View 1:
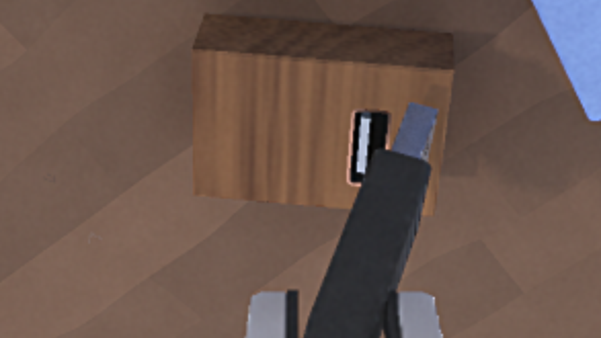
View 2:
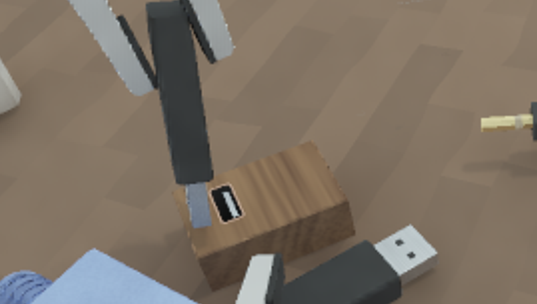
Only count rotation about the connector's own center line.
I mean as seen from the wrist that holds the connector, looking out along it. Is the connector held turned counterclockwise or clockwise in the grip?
clockwise
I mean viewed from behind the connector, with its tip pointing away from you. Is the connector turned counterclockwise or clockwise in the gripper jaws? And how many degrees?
clockwise, 4.2°
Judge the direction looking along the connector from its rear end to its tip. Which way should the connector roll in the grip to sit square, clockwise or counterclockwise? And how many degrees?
counterclockwise, 4.2°
